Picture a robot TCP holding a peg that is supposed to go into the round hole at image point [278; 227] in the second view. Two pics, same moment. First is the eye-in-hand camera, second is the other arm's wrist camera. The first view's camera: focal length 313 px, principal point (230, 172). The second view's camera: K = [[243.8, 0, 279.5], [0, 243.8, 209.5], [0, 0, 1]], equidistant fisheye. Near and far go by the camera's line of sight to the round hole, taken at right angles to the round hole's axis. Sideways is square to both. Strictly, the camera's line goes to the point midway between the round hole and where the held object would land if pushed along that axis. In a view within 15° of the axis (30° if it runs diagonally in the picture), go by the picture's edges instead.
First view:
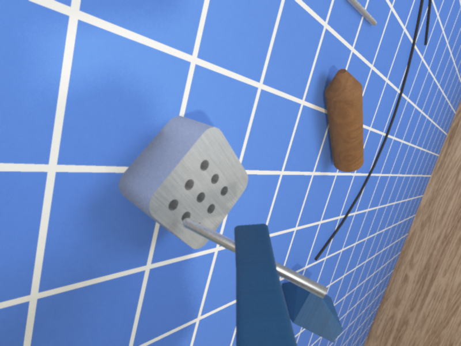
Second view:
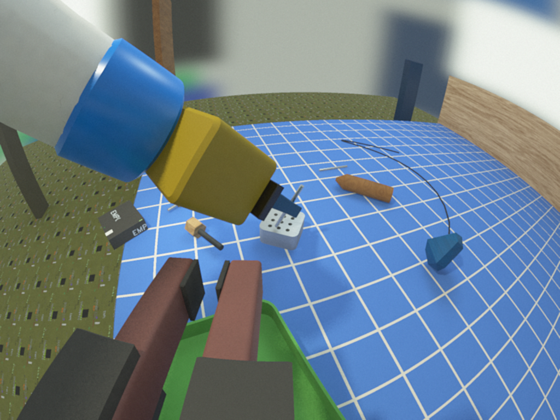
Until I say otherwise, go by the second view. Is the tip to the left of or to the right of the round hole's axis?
left
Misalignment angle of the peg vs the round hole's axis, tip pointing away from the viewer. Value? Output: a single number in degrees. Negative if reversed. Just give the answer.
-1
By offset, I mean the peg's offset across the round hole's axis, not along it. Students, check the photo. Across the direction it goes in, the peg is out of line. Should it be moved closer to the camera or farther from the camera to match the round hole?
Farther
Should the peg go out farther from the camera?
Yes
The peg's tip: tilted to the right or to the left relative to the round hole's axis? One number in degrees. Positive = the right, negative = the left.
-24
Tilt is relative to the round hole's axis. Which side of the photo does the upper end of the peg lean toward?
The right.
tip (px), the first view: (183, 220)
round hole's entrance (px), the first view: (186, 216)
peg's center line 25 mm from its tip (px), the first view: (236, 247)
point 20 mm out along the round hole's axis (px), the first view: (218, 237)
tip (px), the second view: (275, 226)
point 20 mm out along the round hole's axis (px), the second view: (279, 214)
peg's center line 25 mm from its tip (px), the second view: (285, 211)
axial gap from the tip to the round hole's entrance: 3 mm
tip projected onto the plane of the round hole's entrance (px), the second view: (275, 228)
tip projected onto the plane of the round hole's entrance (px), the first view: (179, 218)
